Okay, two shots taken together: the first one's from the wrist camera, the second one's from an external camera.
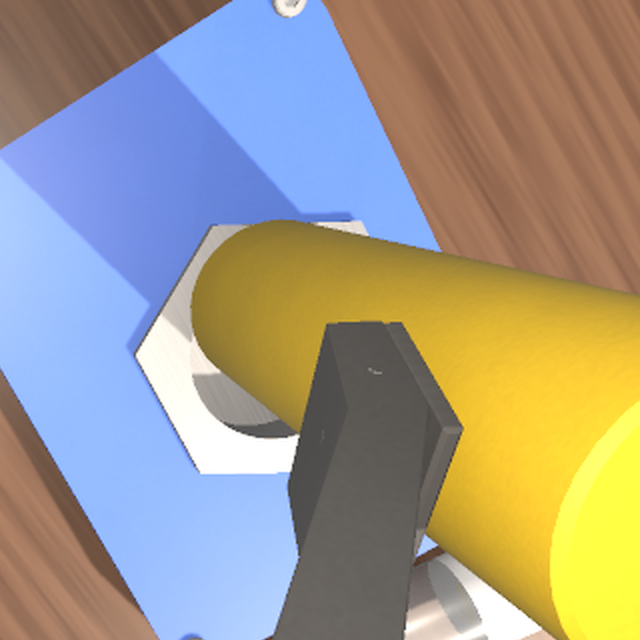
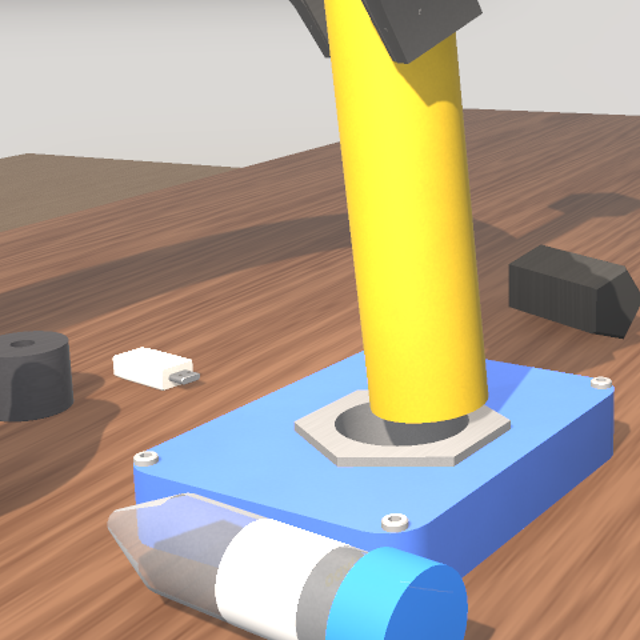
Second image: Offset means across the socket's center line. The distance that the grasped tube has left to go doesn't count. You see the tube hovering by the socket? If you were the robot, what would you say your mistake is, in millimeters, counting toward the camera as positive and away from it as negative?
-6.9 mm
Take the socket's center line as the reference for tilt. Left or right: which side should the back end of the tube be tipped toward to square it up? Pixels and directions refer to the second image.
Right
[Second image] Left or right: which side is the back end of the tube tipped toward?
Left
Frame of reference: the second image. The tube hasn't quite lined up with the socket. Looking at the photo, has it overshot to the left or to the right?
It has overshot to the right.
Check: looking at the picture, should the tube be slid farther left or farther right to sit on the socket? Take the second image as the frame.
Farther left
